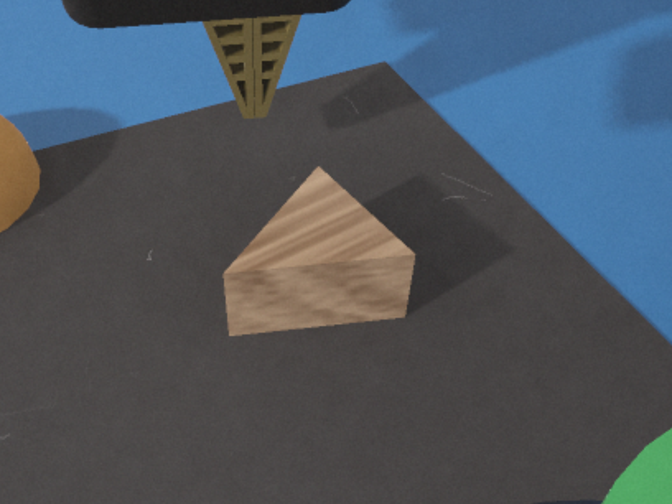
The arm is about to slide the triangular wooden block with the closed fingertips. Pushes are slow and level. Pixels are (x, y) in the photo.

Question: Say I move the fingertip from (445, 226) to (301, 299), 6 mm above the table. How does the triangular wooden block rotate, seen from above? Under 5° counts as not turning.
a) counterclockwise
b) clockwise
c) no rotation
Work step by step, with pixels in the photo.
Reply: In the photo, it goes mostly left.
The center of mass is at (318, 261). Projected to the push's height, it's at (318, 273).
The push's line passes below the center of mass.
Pushing left, below the center of mass, turns it clockwise.
Answer: b
